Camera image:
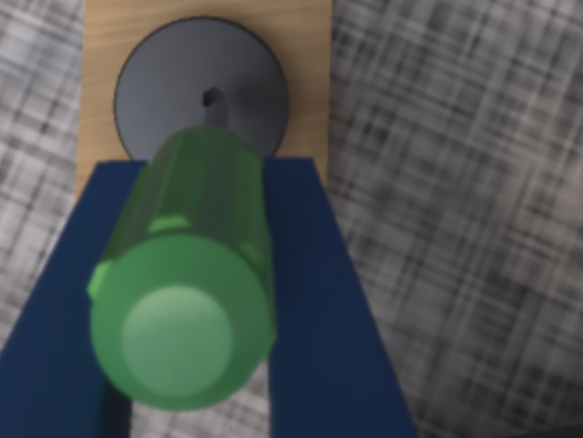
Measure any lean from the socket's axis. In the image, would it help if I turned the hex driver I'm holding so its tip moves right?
Yes
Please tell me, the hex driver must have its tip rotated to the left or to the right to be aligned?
To the right.
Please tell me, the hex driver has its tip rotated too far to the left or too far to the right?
Too far to the left.
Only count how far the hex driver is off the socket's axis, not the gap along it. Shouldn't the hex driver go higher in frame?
Yes
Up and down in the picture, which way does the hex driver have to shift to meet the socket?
Up
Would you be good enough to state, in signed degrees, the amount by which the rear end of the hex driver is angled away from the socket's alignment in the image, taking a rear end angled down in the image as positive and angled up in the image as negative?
+6°
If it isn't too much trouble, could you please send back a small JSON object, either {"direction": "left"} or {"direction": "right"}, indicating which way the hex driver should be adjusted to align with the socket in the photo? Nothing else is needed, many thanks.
{"direction": "left"}
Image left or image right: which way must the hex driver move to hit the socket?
Image left
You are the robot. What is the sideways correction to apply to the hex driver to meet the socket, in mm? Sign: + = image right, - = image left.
-1.3 mm
